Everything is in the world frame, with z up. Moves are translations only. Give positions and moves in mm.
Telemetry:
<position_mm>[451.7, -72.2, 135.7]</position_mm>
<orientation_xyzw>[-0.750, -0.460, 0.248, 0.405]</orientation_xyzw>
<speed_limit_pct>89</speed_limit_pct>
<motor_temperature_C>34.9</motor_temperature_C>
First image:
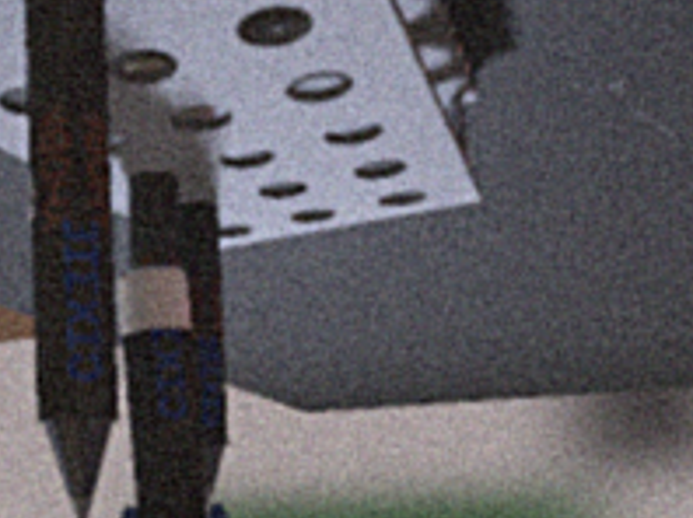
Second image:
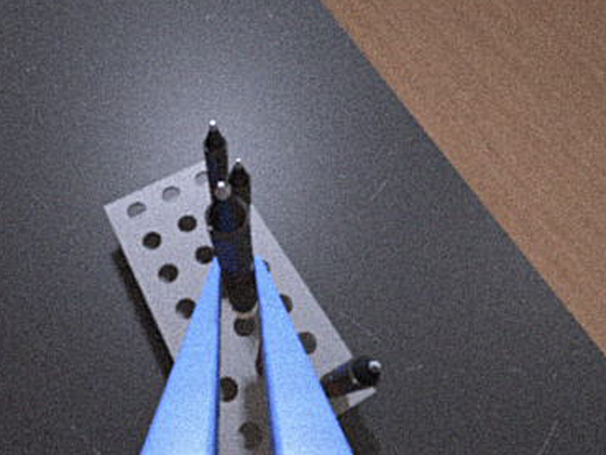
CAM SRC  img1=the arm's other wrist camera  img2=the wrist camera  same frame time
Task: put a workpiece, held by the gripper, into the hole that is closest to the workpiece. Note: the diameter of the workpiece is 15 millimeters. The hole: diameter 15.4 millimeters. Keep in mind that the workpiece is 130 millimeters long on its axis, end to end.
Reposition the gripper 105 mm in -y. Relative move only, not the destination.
[0.0, -105.0, 0.0]
